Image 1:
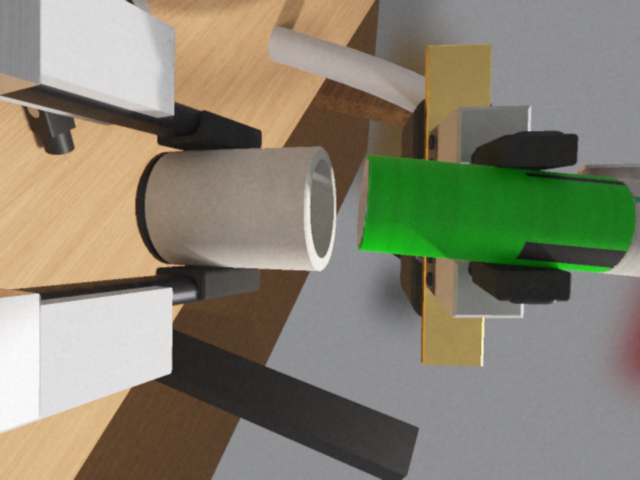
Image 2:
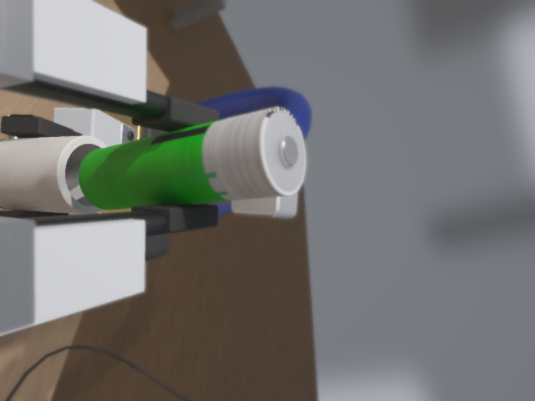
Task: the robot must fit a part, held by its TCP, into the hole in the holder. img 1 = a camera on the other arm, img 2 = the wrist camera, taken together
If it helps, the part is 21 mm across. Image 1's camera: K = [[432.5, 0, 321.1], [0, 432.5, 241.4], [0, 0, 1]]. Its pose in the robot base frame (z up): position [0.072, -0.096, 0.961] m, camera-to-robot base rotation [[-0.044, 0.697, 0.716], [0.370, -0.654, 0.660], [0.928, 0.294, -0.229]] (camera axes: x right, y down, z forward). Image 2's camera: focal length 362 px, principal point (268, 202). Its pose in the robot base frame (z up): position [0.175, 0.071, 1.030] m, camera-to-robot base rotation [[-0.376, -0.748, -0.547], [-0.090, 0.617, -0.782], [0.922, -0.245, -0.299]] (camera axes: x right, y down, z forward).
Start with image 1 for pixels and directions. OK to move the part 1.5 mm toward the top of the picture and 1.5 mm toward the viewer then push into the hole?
No. That move goes the wrong way. Tilt the part's tail end 5 deg toward the top of the picture and 14 deg toward the viewer, pivoting on its leading end. Move the part 1.5 mm toward the bottom of the picture and 1.5 mm toward the viewer. Then guide it straight in.
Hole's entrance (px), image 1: (323, 209)
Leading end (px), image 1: (362, 202)
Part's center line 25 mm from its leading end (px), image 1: (475, 213)
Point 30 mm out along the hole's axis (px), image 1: (465, 210)
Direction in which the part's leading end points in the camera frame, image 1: [-1.00, -0.09, 0.00]
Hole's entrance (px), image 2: (91, 175)
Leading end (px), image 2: (108, 179)
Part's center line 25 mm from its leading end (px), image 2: (157, 171)
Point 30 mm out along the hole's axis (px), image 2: (164, 175)
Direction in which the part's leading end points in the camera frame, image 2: [-0.84, 0.06, 0.54]
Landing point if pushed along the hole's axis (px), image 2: (88, 179)
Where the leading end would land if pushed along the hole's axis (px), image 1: (324, 202)
